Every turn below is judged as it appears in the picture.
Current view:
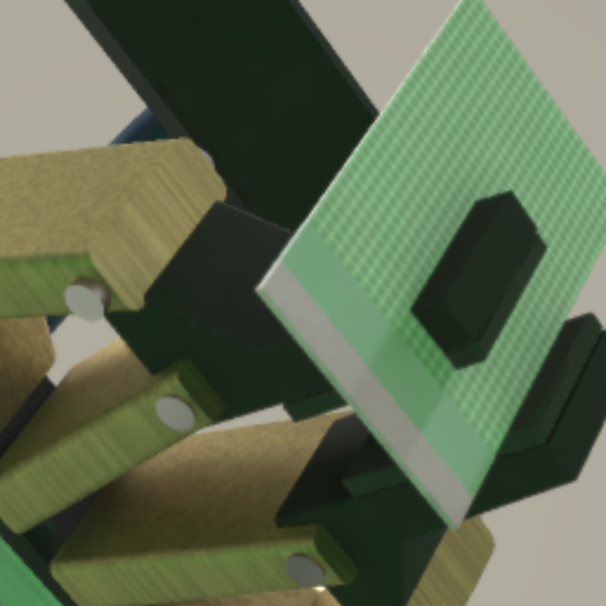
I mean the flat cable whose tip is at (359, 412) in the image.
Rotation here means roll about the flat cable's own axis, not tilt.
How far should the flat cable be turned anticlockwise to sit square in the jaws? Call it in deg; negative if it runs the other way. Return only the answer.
-2.0
